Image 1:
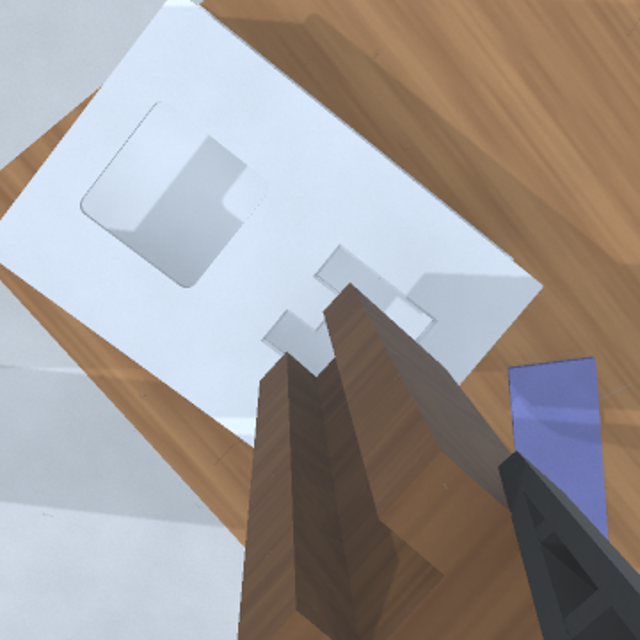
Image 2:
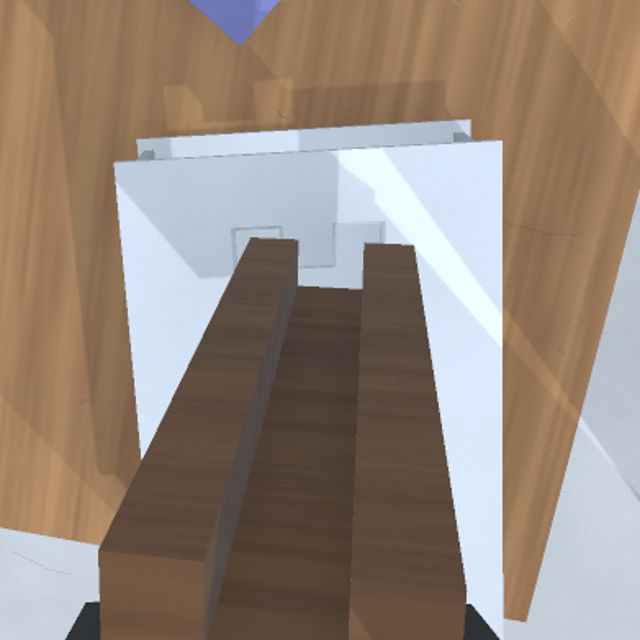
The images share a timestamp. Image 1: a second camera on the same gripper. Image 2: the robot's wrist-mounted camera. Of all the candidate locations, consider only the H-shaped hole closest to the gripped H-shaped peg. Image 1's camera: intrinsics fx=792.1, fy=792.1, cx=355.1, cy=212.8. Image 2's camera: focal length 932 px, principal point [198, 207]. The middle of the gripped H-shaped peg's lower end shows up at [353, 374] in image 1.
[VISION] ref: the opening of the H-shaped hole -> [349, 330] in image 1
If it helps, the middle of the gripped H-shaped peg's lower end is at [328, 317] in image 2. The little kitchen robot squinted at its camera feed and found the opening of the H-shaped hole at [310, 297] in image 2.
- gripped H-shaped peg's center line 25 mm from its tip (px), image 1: [363, 402]
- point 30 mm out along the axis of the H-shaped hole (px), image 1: [352, 363]
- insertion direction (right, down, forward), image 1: [-0.04, -0.16, 0.99]
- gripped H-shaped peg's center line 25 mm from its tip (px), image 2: [323, 358]
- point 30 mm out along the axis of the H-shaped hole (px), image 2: [314, 338]
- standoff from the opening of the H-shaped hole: 26 mm
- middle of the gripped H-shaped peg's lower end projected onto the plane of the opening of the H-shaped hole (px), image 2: [323, 284]
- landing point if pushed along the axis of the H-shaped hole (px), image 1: [350, 345]

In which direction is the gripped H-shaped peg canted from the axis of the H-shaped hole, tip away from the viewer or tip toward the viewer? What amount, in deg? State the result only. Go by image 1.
away, 4 deg

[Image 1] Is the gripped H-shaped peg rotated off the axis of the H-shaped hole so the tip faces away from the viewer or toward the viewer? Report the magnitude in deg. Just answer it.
away, 4 deg

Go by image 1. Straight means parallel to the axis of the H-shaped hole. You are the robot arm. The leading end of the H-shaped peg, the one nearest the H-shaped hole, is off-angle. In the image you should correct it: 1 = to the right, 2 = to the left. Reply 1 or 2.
1

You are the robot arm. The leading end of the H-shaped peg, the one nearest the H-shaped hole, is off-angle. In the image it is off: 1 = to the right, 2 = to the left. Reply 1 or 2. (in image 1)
2

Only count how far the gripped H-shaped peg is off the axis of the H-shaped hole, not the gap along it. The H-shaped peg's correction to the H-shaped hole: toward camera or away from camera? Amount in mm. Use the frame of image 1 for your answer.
Toward camera, 5 mm.

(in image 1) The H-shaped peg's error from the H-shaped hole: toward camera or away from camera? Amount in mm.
Away from camera, 5 mm.

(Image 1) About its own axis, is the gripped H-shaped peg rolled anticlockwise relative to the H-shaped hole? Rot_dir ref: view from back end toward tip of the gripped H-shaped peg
no

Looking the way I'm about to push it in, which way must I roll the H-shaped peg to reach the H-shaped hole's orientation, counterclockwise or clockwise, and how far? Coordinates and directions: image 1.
Counterclockwise, 4°.

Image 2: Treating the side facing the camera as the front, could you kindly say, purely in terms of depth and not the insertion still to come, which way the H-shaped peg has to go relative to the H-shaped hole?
Toward the back

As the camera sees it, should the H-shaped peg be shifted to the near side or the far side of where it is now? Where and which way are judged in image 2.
the far side
